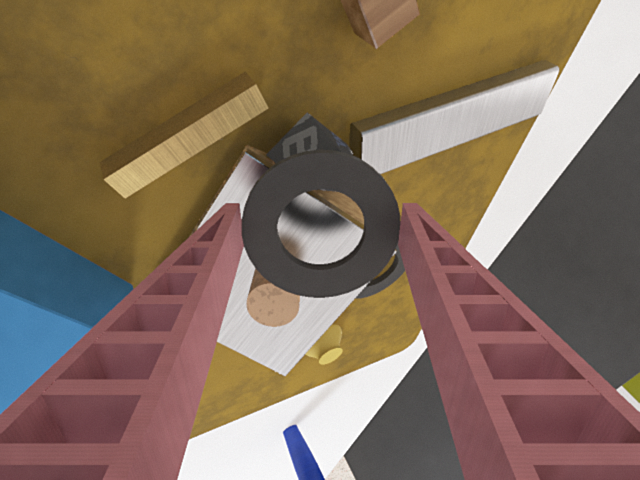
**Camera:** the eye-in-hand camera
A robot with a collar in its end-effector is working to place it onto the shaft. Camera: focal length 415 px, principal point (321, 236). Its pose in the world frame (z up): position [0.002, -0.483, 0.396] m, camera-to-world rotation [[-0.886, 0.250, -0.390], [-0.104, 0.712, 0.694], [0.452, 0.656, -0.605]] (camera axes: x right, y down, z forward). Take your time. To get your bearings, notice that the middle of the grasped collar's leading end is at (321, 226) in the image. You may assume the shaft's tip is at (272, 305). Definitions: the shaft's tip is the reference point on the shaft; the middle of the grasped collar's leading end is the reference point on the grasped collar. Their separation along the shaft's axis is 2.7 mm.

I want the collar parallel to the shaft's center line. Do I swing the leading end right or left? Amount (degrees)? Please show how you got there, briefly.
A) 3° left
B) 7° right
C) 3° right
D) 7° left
Leading end at (321, 226)
10 mm back along its center line: (322, 238)
If it were straight, that would be at (321, 238)
The difference has a component of 1.4 px right
At about 2.83 px/mm, that's 1.4 / 2.83 = 0.5 mm
Its rear end leans asin(0.5 / 10) = 3° that way, so its leading end points left
=> C
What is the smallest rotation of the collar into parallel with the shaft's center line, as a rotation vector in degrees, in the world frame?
[0, 3, 1]
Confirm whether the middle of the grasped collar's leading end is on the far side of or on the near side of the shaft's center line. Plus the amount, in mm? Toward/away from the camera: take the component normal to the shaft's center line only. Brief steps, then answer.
Leading end at (321, 226), shaft at (272, 305)
Gap along the axis ≈ 2.7 mm
Pushed straight on, it lands at (320, 223)
Its miss has a component of 86.2 px to the near side
Scale that way ≈ 2.15 px/mm
Offset = 86.2 / 2.15 = 40.1 mm
=> 40.1 mm to the near side
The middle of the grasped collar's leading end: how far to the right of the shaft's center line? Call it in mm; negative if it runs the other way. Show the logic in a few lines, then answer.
Leading end at (321, 226), shaft at (272, 305)
Gap along the axis ≈ 2.7 mm
Pushed straight on, it lands at (320, 223)
Its miss has a component of 40.0 px right
Scale that way ≈ 2.5 px/mm
Offset = 40.0 / 2.5 = 16.0 mm
=> +16.0
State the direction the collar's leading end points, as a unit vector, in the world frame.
[-0.41, 0.32, -0.86]
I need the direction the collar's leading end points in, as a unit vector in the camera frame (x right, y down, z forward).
[-0.06, -0.44, 0.90]
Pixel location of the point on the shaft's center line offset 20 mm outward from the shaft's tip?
(267, 337)
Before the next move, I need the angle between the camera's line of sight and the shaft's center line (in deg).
36
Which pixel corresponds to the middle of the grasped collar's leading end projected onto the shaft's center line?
(272, 309)
